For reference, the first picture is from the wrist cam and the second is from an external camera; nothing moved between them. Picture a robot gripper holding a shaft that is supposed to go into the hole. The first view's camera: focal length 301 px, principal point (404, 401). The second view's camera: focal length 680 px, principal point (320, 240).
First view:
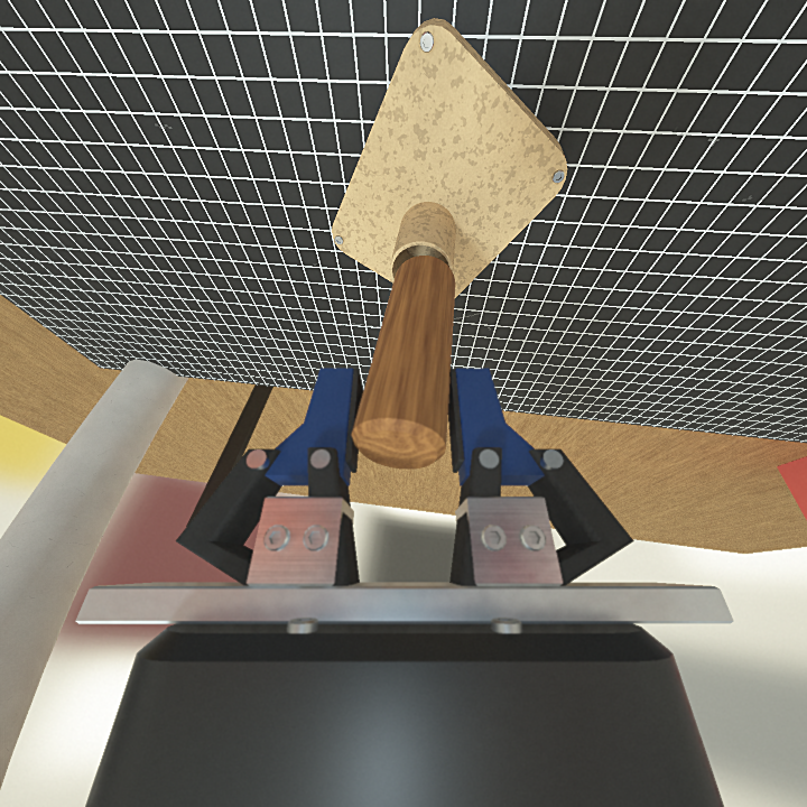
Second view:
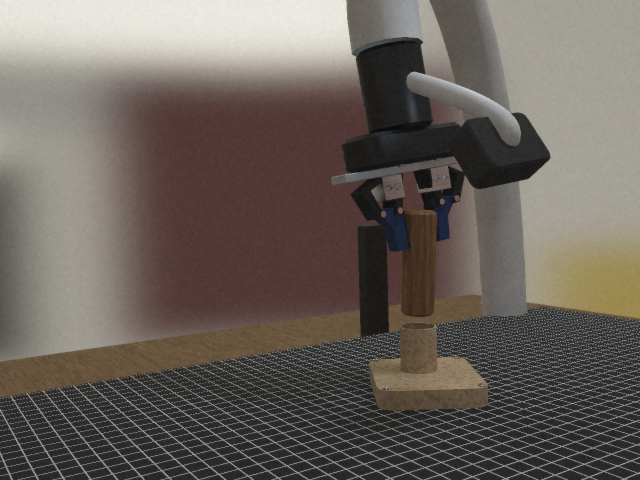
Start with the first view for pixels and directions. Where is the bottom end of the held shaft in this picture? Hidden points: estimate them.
(425, 282)

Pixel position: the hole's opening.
(420, 273)

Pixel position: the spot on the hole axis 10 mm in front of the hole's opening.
(418, 288)

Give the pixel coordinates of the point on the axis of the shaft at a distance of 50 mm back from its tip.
(409, 374)

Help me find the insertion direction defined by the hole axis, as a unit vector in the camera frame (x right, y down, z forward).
[0.13, -0.84, 0.53]

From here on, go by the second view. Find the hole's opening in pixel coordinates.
(417, 325)

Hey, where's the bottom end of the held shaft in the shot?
(417, 313)

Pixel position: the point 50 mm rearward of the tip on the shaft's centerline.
(419, 246)

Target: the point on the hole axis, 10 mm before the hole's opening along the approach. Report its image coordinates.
(417, 312)

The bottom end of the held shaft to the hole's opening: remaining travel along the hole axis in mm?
9.8 mm

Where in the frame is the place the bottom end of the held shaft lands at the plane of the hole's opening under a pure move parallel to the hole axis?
(417, 326)

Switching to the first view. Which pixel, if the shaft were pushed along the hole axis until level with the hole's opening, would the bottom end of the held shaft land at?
(427, 268)

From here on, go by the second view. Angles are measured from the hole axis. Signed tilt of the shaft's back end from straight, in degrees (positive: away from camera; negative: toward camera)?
-3°

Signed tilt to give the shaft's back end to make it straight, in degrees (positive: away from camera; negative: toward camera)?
+3°

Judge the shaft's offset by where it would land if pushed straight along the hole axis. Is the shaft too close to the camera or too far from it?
Too close

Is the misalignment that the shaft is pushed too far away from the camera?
No

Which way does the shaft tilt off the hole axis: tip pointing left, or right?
left

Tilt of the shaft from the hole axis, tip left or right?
left

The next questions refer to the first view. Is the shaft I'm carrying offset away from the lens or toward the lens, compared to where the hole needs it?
It's offset toward the lens.
